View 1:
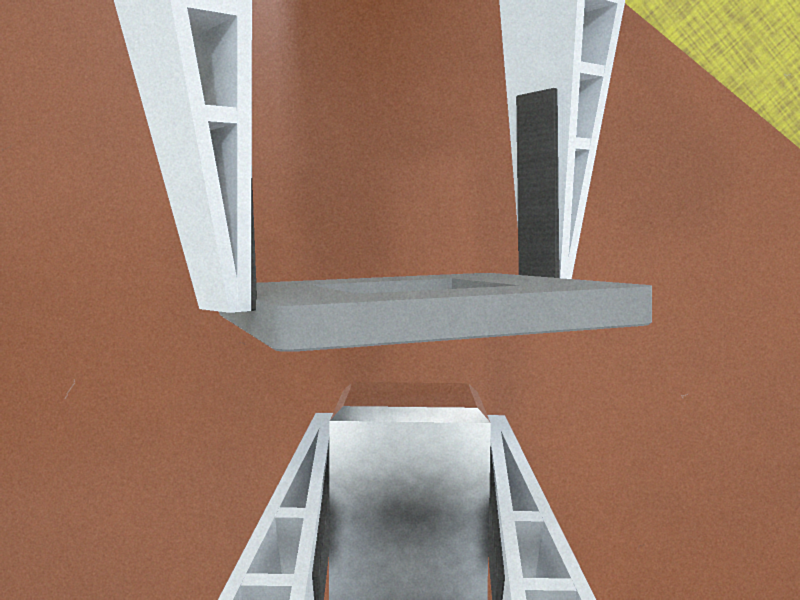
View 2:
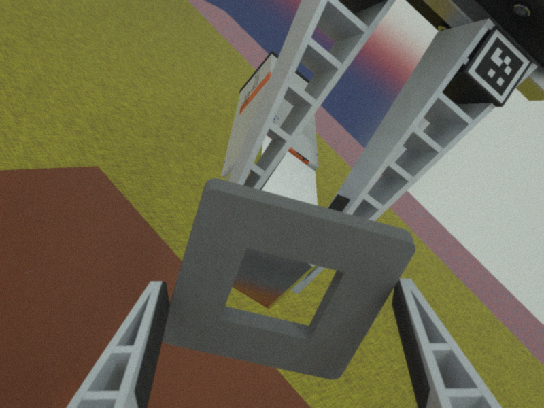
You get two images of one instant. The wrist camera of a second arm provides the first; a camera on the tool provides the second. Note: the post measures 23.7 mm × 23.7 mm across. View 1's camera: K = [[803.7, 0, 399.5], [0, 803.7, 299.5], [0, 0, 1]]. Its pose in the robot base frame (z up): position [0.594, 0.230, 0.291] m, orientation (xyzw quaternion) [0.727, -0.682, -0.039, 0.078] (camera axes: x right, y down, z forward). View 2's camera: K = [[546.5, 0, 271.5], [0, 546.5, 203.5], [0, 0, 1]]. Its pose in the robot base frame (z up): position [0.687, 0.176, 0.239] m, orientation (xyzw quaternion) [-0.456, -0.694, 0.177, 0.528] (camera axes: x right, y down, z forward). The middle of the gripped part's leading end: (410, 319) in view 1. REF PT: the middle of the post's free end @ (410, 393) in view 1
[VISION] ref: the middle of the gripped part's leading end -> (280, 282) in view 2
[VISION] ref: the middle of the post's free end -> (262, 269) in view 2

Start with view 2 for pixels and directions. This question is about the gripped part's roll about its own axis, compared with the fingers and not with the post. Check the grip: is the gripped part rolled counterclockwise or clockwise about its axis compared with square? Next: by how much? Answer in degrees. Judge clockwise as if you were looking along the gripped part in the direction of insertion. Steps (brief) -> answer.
Across its leading end, its midline runs from (182, 258) to (371, 305)
Square in the fingers, that would run from (180, 283) to (379, 281)
So it's rolled about 19° clockwise
=> 19° clockwise

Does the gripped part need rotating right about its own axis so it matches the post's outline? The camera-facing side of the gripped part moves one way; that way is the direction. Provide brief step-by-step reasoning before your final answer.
Across its leading end, its midline runs from (182, 258) to (371, 305)
Matched to the post, that would run from (197, 232) to (352, 327)
So it's rolled about 21° left
=> Yes

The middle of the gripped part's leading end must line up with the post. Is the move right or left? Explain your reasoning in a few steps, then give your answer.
Leading end at (280, 282), post at (262, 269)
Gap along the axis ≈ 13.0 mm
Pushed straight on, it lands at (281, 251)
Its miss has a component of 18.0 px right
Scale that way ≈ 3.6 px/mm
Offset = 18.0 / 3.6 = 5.0 mm
=> Left

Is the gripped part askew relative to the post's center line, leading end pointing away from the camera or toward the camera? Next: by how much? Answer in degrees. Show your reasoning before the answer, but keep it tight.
If it were straight, the gripped part would be seen about 41° from end-on
It's seen about 42° from end-on
Its back end leans 42 - 41 = 1° away from the camera, so its leading end points toward the camera
=> 1° toward

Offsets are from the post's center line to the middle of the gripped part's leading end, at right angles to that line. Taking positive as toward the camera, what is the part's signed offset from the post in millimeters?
+6.7 mm

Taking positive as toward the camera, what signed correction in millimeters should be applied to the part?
-6.7 mm

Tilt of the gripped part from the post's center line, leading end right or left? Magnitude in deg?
2° left

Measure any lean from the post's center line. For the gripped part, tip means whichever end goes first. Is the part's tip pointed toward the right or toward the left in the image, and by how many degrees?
Toward the left, 2°

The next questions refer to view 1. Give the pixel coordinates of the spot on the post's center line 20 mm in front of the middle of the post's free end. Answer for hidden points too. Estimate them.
(411, 270)

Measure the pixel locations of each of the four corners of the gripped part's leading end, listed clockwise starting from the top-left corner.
(217, 314), (488, 299), (660, 324), (276, 353)

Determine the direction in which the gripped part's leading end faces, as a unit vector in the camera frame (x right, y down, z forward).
[0.03, 1.00, 0.08]

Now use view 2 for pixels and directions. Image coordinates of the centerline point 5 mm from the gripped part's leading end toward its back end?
(280, 296)

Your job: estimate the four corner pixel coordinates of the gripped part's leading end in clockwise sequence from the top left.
(207, 174), (414, 231), (336, 366), (162, 327)

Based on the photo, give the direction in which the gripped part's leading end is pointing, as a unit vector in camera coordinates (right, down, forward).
[0.00, -0.55, 0.83]

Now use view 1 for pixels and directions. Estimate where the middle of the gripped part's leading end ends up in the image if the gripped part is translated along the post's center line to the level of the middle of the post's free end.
(409, 404)
